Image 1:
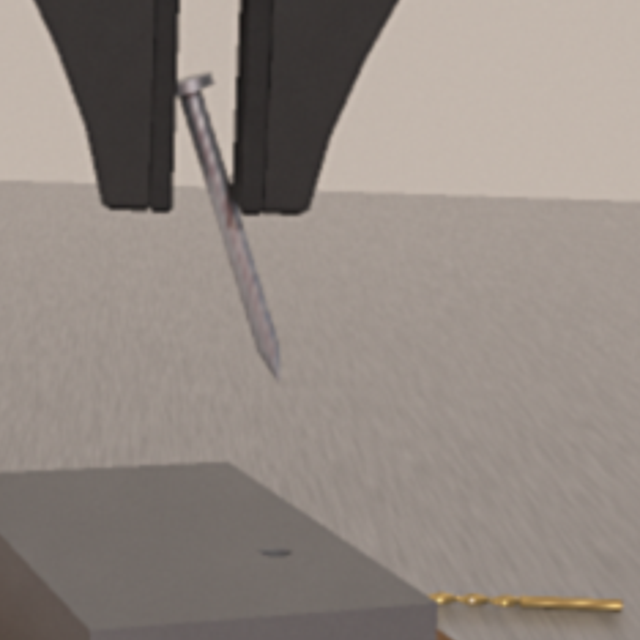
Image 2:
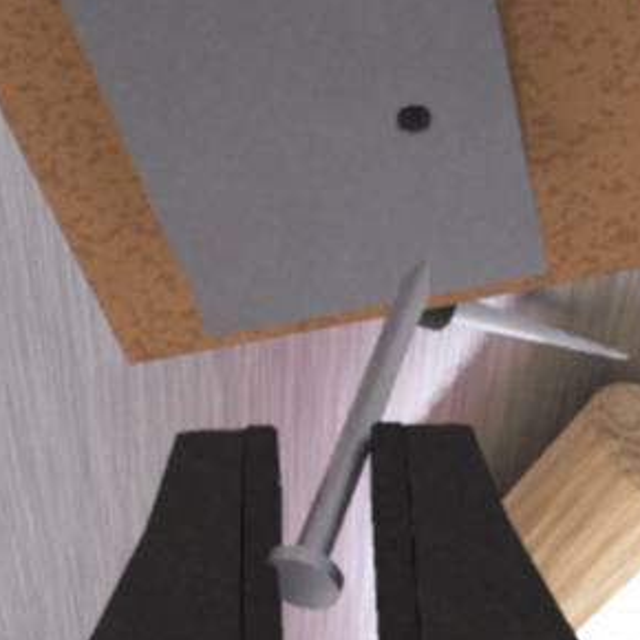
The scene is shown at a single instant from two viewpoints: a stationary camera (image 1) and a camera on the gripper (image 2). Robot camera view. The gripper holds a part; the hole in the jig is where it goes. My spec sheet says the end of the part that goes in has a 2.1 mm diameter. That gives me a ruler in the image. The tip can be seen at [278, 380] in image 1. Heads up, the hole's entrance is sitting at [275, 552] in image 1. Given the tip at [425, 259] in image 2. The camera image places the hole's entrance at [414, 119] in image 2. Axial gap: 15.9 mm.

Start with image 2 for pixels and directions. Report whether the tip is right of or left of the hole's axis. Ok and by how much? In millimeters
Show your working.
Tip at [425, 259], hole at [414, 119]
Gap along the axis ≈ 15.9 mm
Pushed straight in, it lands at [411, 119]
Its miss has a component of 2.8 px left
Scale that way ≈ 12.94 px/mm
Offset = 2.8 / 12.94 = 0.2 mm
Final answer: Left, 0.2 mm
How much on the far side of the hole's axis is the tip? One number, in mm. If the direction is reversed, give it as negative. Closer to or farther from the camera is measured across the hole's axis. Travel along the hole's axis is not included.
-0.1
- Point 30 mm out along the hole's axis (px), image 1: [286, 224]
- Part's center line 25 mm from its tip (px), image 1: [195, 112]
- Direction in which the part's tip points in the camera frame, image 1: [0.27, 0.93, 0.25]
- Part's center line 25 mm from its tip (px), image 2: [315, 543]
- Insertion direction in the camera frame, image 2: [-0.01, -0.69, 0.72]
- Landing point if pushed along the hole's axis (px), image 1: [272, 552]
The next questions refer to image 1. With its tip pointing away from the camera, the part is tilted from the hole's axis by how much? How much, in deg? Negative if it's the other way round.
3
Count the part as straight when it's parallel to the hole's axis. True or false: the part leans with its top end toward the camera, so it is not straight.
True
